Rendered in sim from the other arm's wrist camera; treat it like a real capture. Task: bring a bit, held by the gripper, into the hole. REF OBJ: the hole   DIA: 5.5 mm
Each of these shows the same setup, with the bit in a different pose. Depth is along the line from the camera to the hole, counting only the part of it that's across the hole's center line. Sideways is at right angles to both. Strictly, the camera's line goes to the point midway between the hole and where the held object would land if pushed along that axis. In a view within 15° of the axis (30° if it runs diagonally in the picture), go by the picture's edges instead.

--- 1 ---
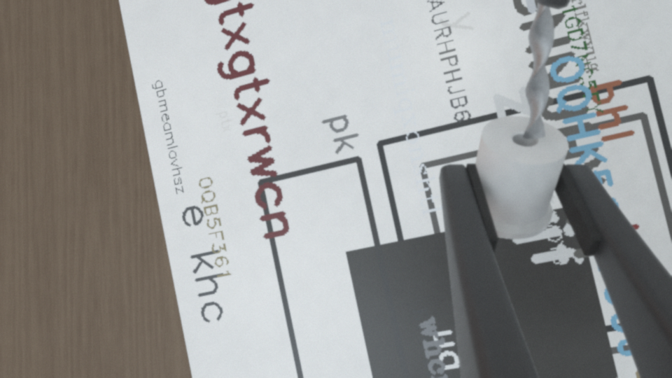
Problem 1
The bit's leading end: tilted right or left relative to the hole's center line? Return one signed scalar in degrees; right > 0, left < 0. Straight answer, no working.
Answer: 9
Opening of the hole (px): (524, 138)

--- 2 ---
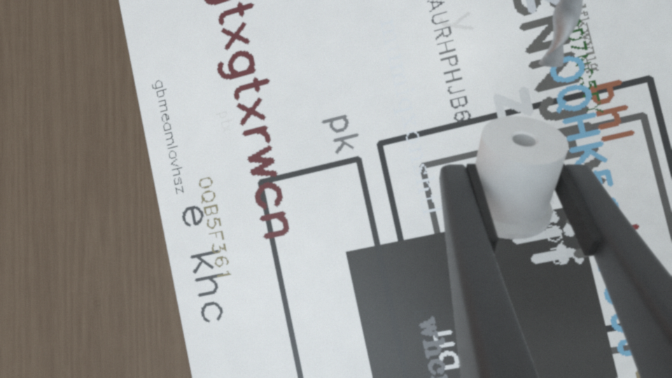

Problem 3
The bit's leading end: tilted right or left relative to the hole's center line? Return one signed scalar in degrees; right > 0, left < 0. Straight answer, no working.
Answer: -2

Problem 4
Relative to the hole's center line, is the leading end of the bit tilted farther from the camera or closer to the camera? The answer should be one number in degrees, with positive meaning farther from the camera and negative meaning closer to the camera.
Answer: 6
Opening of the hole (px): (524, 138)

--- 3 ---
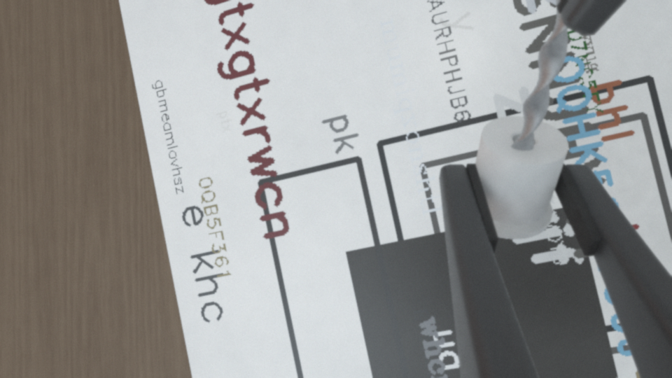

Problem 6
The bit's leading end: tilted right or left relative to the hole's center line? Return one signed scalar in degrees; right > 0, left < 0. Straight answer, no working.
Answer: -2

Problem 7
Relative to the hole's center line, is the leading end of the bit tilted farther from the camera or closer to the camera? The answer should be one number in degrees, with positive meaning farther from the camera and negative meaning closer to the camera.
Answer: 7
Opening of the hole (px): (524, 138)

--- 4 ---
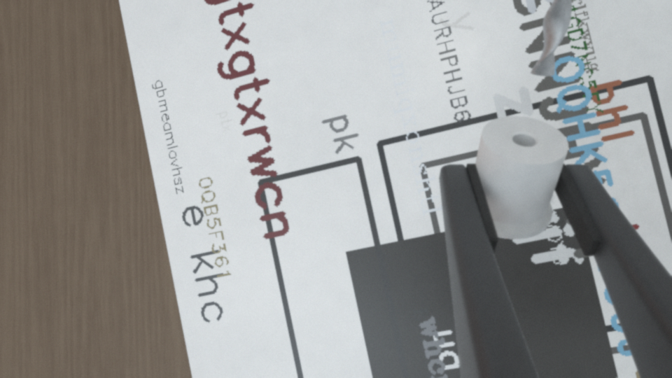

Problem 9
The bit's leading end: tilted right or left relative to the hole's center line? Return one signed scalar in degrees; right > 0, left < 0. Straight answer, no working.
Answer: 0

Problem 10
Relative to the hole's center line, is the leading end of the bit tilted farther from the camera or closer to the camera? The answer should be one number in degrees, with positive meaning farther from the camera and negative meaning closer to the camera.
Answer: 0
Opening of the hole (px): (524, 138)

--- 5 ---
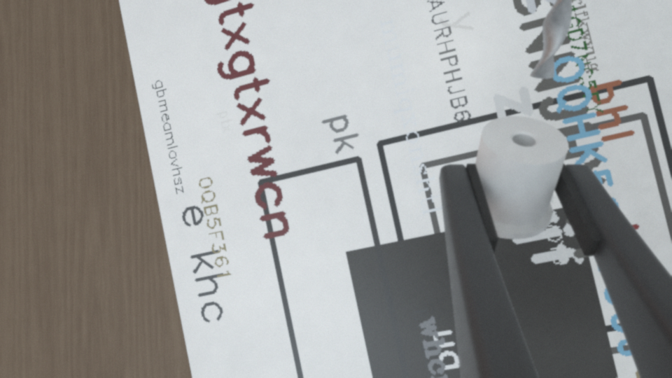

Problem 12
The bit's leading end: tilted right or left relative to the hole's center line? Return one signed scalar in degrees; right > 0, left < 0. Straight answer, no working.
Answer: -1

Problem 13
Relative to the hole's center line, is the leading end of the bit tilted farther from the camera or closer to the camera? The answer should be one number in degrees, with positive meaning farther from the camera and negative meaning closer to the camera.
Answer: 3
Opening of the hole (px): (524, 138)
